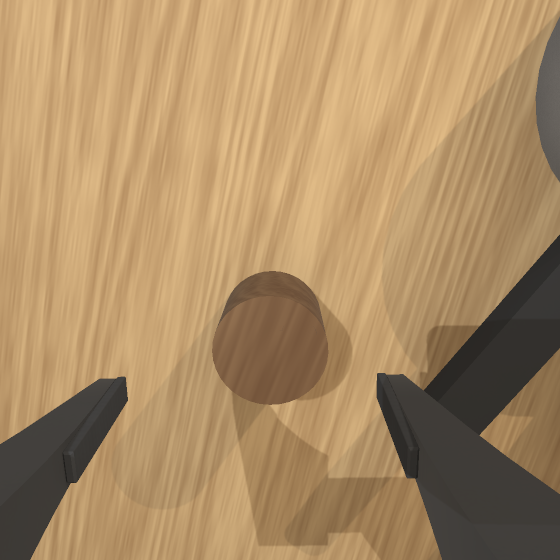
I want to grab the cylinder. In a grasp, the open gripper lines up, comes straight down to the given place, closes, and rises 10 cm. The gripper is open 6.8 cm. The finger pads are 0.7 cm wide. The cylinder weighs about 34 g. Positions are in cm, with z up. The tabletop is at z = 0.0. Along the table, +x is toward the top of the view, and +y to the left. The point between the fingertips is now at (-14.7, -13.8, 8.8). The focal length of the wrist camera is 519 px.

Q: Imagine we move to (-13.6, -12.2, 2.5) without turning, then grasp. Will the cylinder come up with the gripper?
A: No.
